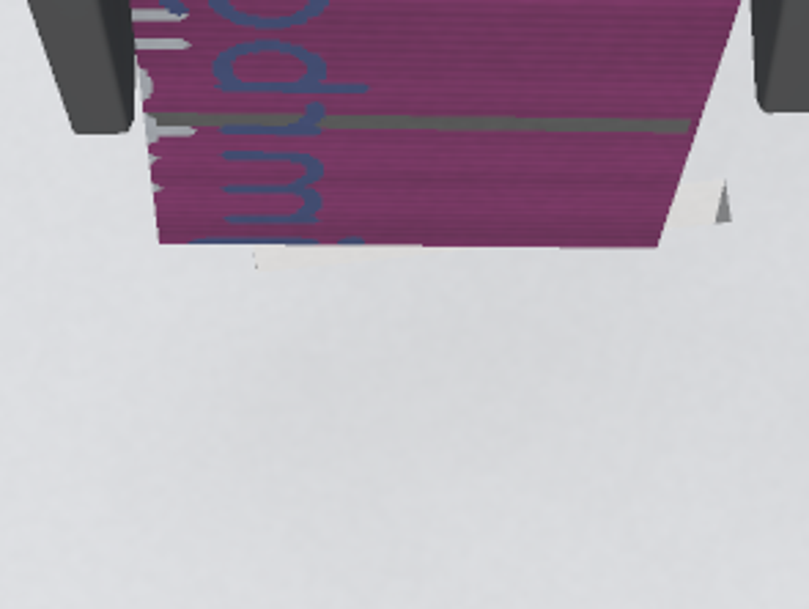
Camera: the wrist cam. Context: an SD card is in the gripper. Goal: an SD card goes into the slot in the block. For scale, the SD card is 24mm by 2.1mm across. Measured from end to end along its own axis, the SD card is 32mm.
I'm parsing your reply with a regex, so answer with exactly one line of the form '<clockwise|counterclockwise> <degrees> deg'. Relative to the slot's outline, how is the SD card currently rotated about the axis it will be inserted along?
clockwise 6 deg
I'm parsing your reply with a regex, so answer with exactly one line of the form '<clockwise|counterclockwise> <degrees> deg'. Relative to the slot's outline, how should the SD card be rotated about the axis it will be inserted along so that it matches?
counterclockwise 6 deg
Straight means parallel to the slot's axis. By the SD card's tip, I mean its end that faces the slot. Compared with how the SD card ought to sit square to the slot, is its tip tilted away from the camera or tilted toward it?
Away from the camera
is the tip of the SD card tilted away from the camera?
yes
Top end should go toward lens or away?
away
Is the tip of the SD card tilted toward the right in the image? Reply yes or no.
no
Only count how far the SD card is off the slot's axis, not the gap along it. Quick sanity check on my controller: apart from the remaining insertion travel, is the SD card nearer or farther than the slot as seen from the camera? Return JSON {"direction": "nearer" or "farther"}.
{"direction": "nearer"}
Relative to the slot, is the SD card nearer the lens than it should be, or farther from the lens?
Nearer
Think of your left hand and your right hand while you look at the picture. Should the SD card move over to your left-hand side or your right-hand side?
It should move over to the right-hand side.
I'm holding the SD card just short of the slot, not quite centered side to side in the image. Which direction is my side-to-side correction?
Rightward.
